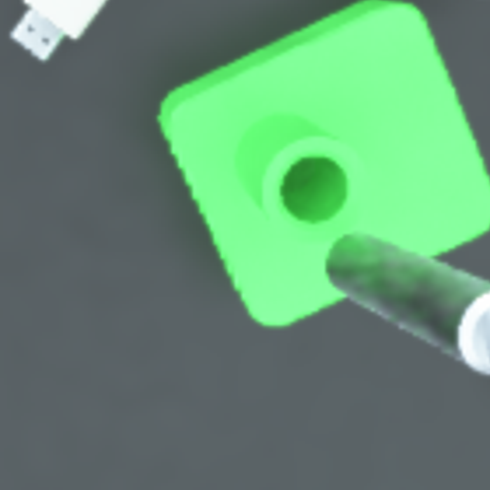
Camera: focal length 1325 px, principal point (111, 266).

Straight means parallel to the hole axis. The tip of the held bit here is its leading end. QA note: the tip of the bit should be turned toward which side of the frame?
Right
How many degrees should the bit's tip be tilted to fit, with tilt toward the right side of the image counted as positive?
8°
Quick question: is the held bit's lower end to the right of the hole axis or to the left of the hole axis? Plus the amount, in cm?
0.57 cm right
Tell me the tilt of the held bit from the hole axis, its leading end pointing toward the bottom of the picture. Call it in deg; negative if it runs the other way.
3
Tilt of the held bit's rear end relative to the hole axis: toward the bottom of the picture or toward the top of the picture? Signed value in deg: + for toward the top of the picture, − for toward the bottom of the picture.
3
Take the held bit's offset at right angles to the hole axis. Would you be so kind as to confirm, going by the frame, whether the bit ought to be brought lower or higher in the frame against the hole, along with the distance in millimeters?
Higher, 11.1 mm
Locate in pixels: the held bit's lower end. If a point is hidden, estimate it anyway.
(354, 263)
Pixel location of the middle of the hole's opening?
(315, 190)
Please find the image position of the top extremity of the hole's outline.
(317, 156)
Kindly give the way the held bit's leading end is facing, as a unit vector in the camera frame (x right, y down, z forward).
[-0.19, -0.18, 0.97]
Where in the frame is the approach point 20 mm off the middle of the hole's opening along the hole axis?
(342, 214)
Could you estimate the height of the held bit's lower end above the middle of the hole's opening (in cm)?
0.49
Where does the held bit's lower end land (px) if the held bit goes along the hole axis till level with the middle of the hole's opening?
(347, 256)
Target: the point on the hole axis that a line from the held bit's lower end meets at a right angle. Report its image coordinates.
(322, 196)
